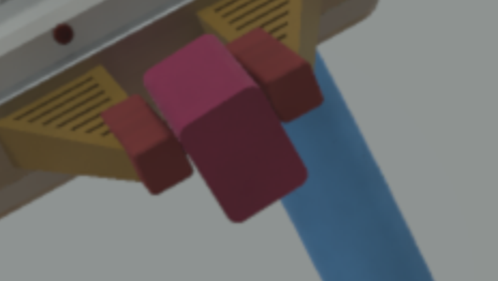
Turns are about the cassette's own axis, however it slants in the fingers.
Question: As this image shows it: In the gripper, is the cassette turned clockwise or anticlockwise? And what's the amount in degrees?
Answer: 6.0 degrees anticlockwise
